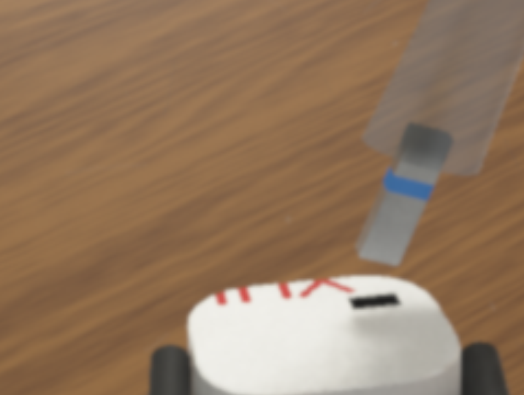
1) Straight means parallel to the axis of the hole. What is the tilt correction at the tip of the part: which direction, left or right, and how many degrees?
Right, 21°
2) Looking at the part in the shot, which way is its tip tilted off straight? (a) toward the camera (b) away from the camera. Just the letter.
b
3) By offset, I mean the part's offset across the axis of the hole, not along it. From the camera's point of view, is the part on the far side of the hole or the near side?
The near side
